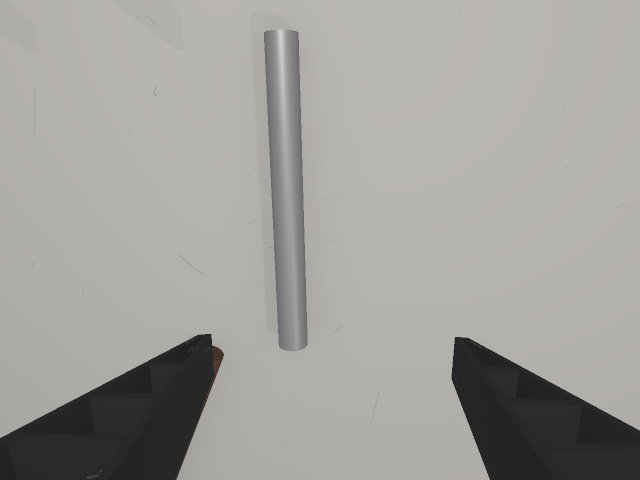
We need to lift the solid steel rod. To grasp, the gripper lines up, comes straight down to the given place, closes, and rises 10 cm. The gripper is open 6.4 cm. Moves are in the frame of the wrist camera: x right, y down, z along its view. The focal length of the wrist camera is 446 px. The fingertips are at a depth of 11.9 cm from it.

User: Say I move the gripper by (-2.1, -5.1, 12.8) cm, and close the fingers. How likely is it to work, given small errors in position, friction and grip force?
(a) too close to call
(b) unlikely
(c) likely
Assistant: b

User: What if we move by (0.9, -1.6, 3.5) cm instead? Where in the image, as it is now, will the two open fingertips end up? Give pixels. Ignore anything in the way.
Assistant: (262, 281) and (447, 283)

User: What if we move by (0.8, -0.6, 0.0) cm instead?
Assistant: (244, 331) and (484, 333)

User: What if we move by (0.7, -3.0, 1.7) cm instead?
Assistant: (248, 242) and (458, 243)

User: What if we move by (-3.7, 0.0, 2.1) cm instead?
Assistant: (113, 337) and (315, 340)

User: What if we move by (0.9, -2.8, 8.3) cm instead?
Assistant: (275, 246) and (417, 247)

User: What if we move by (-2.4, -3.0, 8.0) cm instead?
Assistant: (202, 242) and (345, 243)

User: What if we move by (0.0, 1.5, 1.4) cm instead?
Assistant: (224, 391) and (438, 394)
